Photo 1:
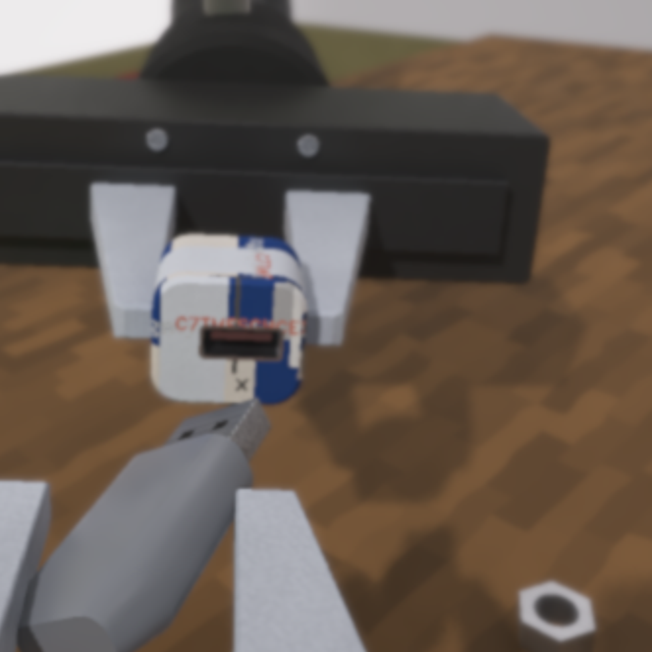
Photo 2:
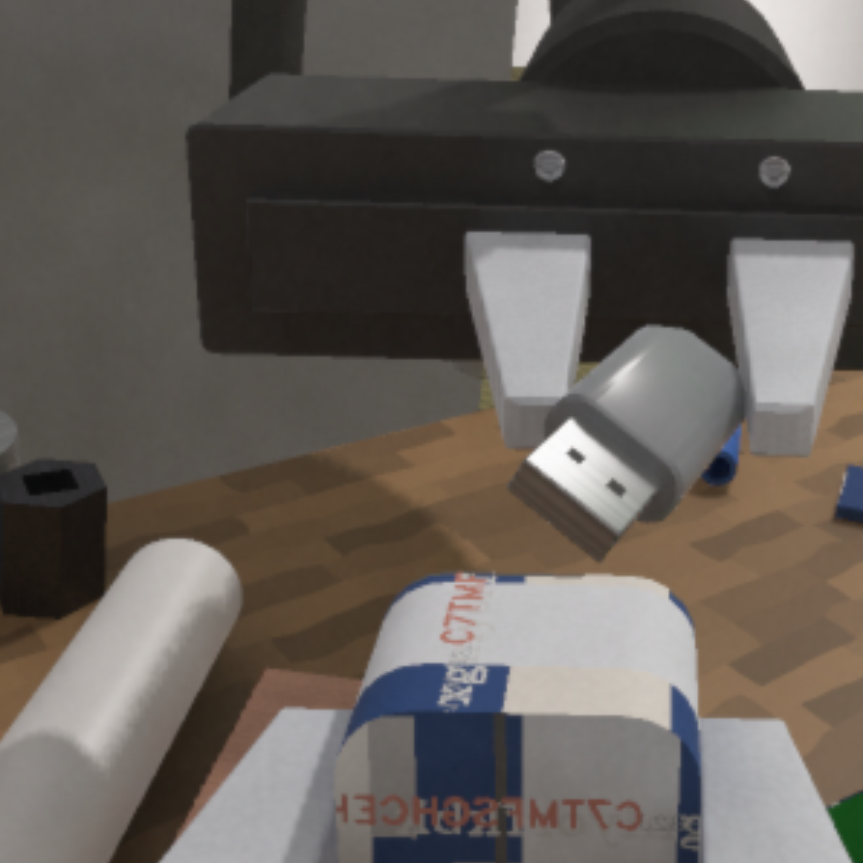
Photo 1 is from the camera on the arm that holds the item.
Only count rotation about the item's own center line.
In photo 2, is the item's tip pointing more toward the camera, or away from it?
Toward

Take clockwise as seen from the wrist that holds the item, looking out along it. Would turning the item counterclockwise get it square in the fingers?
No

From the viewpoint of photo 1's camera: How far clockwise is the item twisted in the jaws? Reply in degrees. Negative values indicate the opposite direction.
-30.3

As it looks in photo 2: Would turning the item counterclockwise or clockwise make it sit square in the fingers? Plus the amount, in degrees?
30.3° counterclockwise

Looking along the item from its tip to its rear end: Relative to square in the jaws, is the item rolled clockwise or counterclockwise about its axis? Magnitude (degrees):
30.3° clockwise
